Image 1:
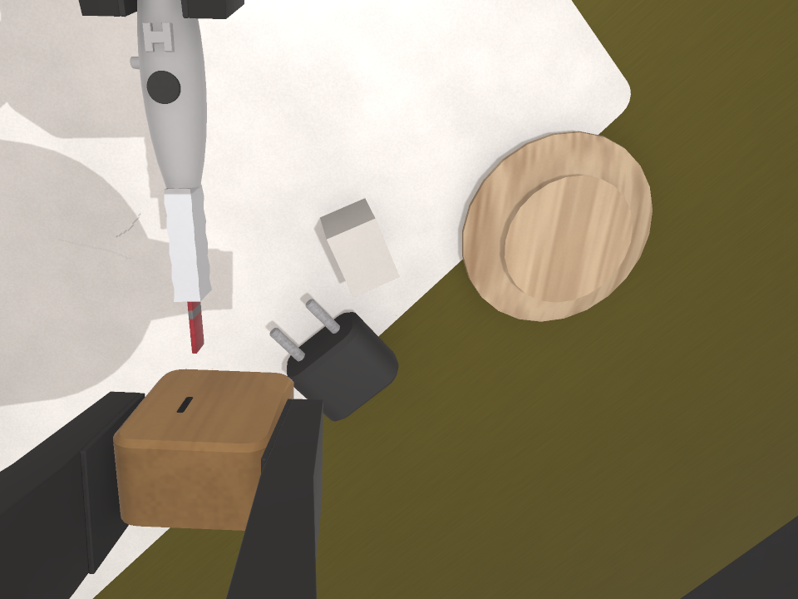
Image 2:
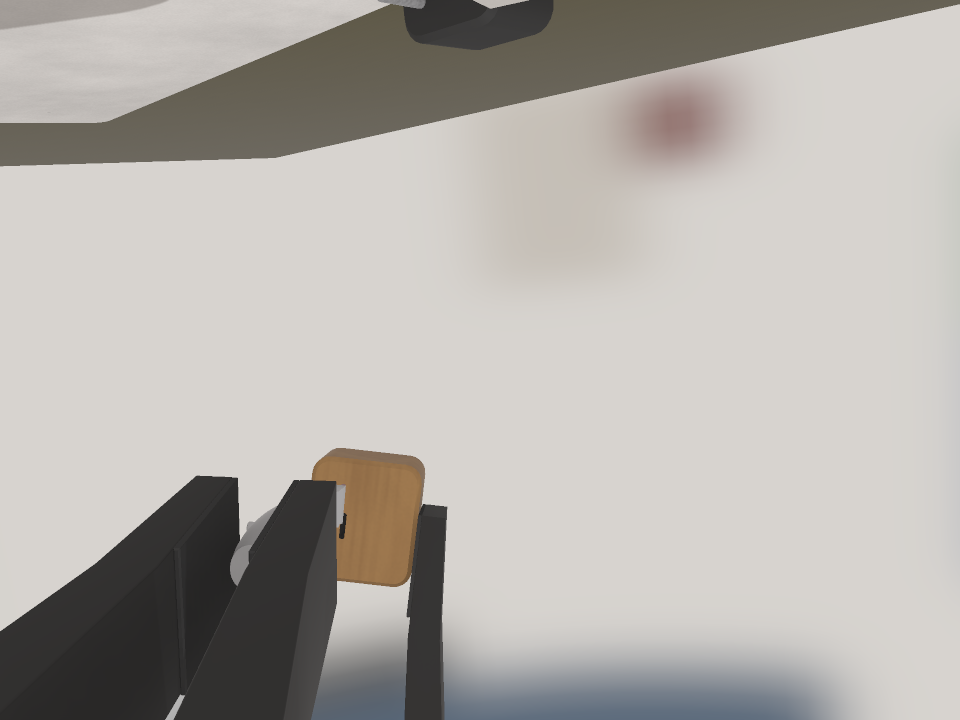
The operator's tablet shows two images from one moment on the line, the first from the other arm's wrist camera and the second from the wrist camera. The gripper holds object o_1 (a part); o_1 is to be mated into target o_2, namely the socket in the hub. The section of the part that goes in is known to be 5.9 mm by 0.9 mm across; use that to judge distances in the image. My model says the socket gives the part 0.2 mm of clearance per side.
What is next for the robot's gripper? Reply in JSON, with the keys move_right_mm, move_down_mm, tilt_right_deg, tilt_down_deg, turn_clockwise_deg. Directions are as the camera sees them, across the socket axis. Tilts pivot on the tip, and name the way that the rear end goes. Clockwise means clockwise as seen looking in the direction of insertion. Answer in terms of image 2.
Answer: {"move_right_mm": -1.2, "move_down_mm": 8.7, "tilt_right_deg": 2, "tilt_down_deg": 3, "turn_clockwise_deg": 2}
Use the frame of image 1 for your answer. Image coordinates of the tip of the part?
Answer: [198, 348]
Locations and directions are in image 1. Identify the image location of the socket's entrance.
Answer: [185, 404]
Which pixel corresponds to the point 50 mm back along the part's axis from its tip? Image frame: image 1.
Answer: [173, 73]
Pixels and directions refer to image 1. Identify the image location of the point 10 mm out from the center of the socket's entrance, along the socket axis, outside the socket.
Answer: [181, 353]
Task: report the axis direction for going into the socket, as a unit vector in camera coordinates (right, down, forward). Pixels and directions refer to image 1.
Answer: [-0.03, 0.95, 0.30]
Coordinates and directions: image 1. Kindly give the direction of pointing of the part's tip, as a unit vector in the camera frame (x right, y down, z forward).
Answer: [0.01, 0.97, 0.26]
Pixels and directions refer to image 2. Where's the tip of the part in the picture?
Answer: [342, 496]
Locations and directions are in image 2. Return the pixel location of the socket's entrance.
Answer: [342, 526]
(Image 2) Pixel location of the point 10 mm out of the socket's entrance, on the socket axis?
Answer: [335, 536]
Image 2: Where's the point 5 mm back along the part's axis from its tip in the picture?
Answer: [338, 499]
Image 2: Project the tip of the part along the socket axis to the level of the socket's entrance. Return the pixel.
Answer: [347, 490]
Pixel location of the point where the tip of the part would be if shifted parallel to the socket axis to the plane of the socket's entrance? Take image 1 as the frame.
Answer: [200, 383]
